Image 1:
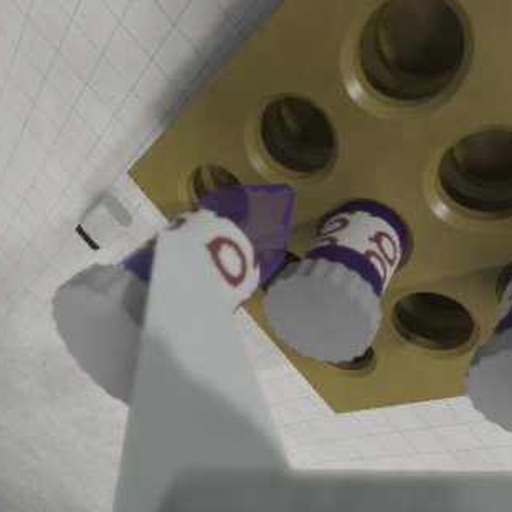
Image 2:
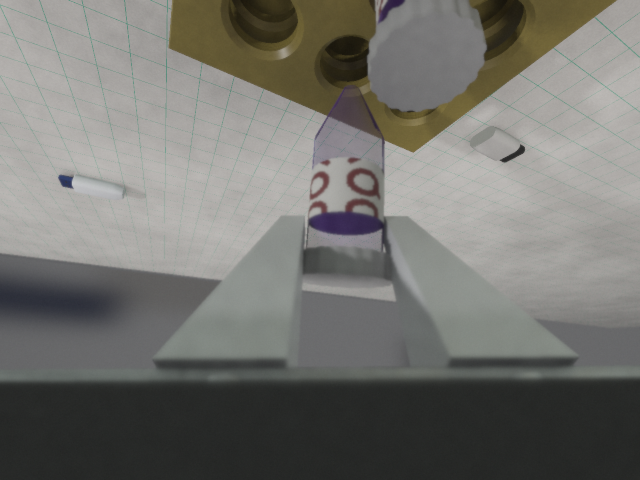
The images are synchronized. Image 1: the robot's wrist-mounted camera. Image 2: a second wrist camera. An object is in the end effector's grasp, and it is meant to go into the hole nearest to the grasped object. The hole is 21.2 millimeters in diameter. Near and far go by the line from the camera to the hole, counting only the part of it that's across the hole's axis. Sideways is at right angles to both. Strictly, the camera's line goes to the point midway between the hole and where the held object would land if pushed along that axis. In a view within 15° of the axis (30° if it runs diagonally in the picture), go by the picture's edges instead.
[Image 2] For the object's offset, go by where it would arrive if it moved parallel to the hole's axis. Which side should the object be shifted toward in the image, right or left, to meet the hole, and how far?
Left, 0.6 mm
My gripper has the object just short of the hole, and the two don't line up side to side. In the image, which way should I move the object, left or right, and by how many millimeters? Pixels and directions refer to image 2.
Left, 0.6 mm
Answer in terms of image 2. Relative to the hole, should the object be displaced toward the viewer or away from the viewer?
Away from the viewer
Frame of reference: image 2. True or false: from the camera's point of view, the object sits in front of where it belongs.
True
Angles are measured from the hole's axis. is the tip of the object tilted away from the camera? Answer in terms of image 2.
no
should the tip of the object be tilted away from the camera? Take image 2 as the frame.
yes
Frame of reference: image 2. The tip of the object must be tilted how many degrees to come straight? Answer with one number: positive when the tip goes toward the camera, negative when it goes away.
-6°
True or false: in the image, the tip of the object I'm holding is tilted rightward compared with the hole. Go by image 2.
True
